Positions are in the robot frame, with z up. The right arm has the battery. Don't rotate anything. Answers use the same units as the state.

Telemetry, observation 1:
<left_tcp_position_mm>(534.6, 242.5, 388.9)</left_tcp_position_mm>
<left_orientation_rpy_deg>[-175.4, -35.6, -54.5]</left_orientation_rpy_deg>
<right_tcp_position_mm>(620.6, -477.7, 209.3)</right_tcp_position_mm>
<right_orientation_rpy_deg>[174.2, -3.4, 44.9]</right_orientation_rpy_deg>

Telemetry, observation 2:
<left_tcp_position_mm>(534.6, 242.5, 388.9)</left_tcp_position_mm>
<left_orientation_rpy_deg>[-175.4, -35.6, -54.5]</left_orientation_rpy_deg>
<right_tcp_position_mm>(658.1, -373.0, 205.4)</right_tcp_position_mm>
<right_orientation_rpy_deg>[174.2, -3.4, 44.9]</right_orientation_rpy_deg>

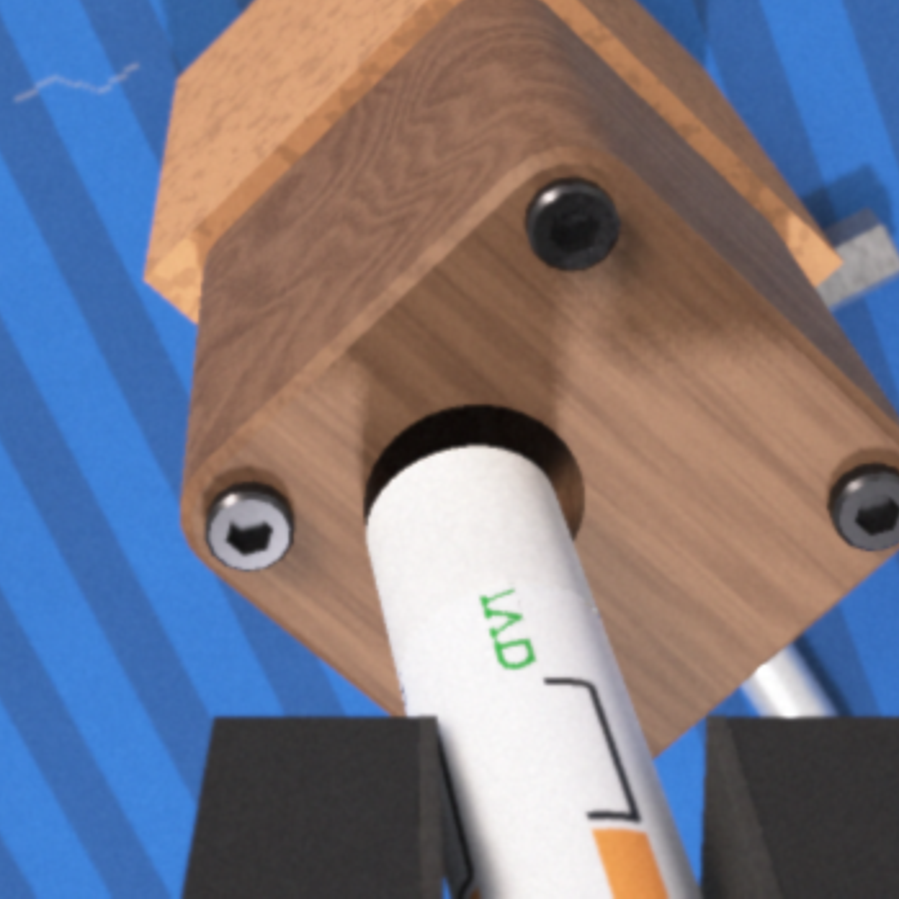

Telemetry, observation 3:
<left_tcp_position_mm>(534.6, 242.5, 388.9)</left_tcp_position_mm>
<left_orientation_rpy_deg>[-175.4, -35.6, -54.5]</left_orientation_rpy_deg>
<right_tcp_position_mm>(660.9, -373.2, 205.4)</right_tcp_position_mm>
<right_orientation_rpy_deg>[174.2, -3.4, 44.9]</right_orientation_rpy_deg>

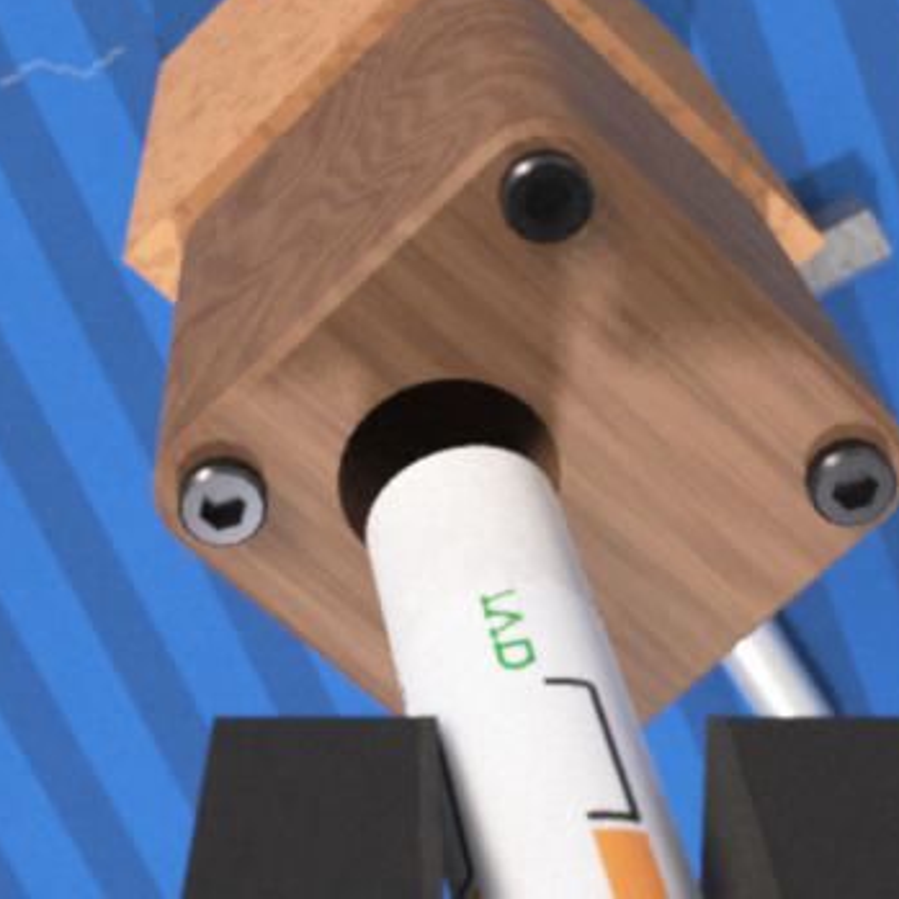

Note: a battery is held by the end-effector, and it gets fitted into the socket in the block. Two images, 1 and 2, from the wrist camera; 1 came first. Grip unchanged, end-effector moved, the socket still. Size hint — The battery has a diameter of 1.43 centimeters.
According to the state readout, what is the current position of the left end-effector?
(534.6, 242.5, 388.9)
